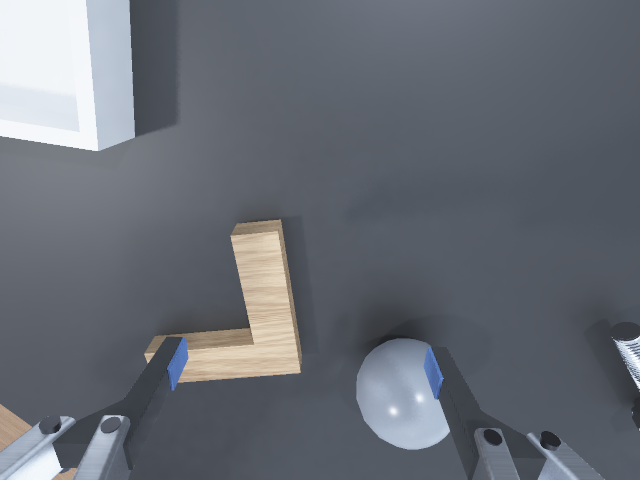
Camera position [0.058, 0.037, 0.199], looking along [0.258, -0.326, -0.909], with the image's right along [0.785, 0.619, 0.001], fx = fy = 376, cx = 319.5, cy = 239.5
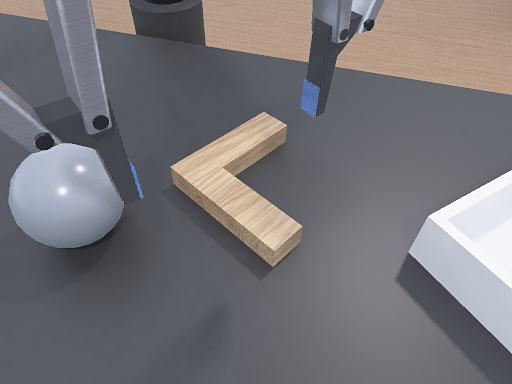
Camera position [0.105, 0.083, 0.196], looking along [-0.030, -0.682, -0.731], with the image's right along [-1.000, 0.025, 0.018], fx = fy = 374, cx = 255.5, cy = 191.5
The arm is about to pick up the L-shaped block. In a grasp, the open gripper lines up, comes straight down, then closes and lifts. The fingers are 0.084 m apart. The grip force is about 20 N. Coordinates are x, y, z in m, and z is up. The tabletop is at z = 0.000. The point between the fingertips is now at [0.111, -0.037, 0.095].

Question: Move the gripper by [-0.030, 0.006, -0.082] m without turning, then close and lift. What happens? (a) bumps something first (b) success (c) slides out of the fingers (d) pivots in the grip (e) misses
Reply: e

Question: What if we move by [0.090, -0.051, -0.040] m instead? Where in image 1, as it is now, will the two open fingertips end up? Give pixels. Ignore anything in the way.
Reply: [305, 434] and [456, 439]

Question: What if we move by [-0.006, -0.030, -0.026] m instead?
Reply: [160, 344] and [352, 351]

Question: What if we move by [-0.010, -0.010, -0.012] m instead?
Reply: [160, 329] and [379, 337]

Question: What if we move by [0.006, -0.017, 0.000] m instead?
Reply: [177, 384] and [402, 392]
